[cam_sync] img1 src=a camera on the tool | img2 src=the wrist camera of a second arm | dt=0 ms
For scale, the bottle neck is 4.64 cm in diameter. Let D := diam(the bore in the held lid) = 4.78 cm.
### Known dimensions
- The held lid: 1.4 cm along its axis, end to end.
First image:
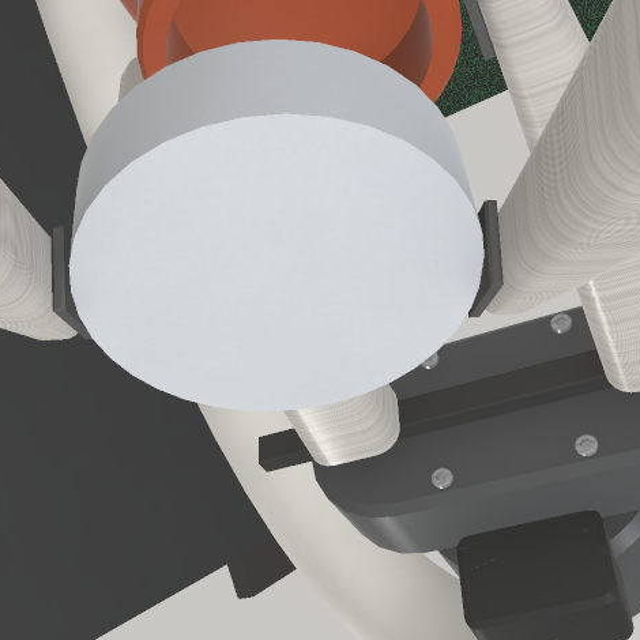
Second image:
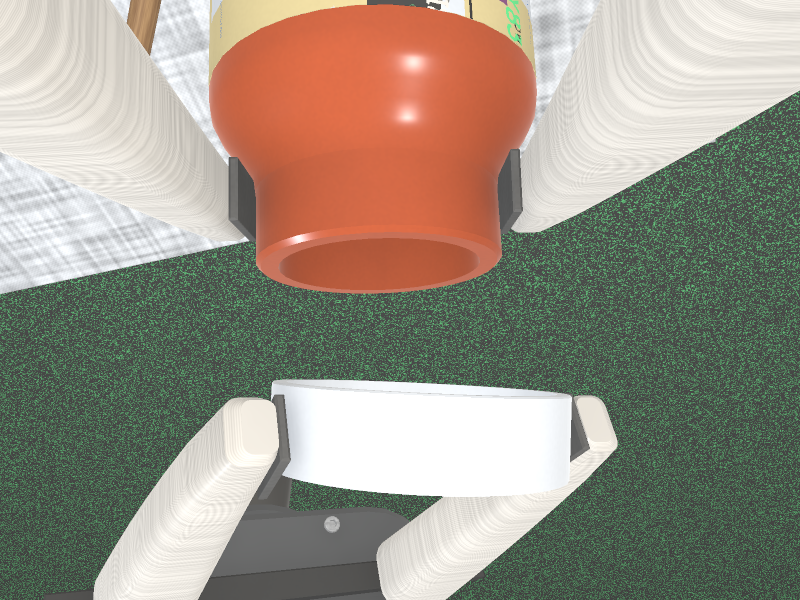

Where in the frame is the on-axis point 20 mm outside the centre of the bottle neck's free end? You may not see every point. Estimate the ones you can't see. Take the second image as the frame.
(383, 372)

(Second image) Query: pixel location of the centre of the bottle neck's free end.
(379, 267)

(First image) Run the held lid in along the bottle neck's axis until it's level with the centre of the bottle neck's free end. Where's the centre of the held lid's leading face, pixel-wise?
(267, 89)

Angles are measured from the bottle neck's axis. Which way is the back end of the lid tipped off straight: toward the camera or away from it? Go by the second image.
The back end is tipped away from the camera.

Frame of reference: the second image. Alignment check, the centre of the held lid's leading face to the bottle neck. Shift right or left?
left

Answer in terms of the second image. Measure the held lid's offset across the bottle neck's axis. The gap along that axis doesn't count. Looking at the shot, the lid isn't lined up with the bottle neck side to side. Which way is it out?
Right

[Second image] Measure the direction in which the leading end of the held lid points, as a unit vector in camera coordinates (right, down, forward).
[0.05, -1.00, 0.08]

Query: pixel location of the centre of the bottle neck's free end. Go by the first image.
(299, 58)

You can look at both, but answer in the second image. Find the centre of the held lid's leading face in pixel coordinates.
(420, 387)

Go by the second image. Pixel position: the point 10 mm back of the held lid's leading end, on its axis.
(418, 443)

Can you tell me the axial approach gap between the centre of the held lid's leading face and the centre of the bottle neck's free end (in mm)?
23

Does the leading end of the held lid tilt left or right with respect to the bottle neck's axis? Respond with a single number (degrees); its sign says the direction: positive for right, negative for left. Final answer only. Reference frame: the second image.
+5

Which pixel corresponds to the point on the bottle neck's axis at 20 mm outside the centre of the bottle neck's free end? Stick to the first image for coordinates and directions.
(306, 164)

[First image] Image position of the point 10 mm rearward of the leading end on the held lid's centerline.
(276, 264)

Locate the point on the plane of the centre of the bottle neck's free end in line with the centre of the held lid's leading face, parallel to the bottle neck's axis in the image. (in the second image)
(415, 261)

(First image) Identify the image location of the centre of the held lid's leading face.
(272, 212)

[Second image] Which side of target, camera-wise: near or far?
Near.

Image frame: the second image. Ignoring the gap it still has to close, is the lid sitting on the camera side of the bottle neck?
Yes

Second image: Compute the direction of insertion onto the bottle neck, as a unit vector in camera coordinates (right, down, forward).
[-0.04, -0.98, 0.20]

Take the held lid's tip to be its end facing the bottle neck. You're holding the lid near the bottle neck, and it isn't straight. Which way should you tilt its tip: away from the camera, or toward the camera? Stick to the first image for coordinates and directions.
toward

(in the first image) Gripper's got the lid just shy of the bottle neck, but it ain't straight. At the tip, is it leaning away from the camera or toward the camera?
Away
